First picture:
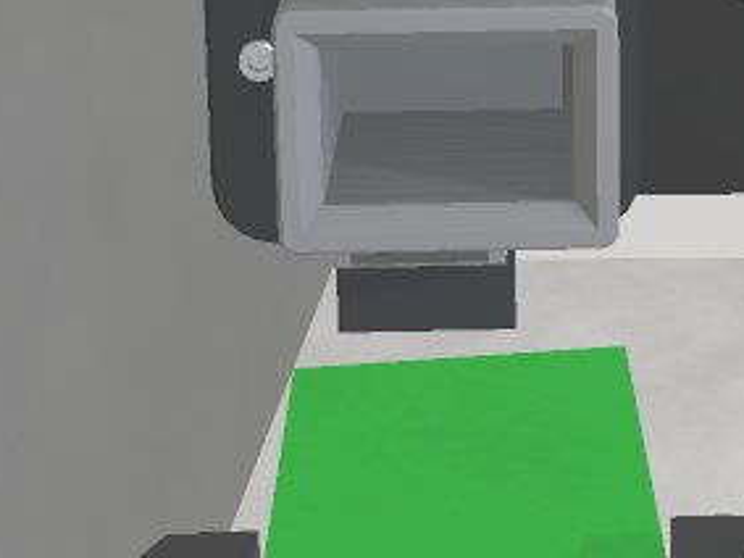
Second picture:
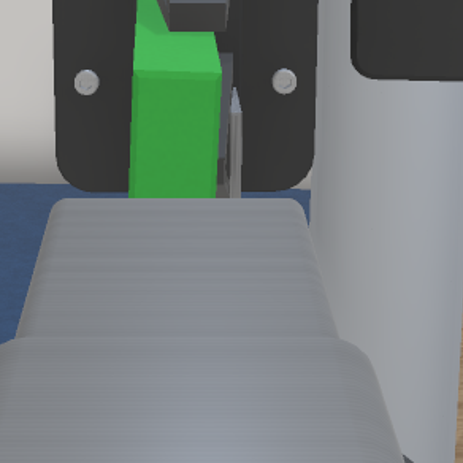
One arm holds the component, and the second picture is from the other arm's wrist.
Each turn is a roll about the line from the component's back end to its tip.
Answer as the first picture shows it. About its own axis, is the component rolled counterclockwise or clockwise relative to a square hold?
counterclockwise
